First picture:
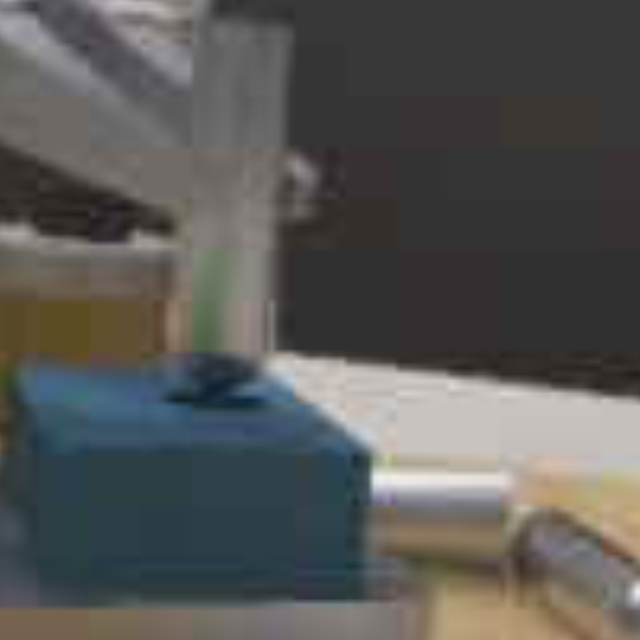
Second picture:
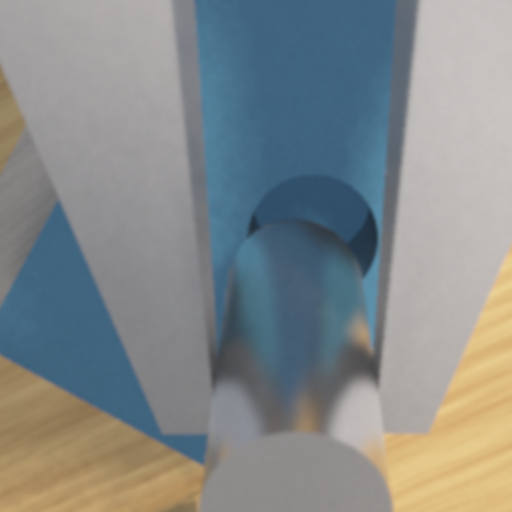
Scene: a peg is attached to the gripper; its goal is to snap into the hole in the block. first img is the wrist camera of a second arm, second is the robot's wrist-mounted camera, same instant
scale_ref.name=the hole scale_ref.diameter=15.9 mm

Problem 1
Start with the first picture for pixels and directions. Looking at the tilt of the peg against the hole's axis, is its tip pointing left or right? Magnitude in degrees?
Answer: 0°

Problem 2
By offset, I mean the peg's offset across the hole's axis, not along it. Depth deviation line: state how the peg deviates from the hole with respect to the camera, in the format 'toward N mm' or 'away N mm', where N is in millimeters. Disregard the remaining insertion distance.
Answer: toward 3.1 mm
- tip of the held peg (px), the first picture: (217, 389)
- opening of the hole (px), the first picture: (215, 399)
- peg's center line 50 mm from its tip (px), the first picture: (245, 53)
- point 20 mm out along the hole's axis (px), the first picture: (226, 267)
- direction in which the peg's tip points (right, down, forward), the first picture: [-0.09, 1.00, 0.02]
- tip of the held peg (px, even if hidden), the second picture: (294, 264)
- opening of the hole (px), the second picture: (312, 240)
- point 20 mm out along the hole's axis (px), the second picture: (315, 307)
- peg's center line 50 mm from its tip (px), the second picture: (296, 487)
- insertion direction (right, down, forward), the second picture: [0.00, -0.57, 0.82]
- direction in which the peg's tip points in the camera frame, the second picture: [0.00, -0.57, 0.82]
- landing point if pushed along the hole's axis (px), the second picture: (294, 258)
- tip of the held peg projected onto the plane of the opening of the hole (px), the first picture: (215, 403)

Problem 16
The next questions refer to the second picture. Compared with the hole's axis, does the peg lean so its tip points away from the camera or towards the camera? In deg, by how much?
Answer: 0°
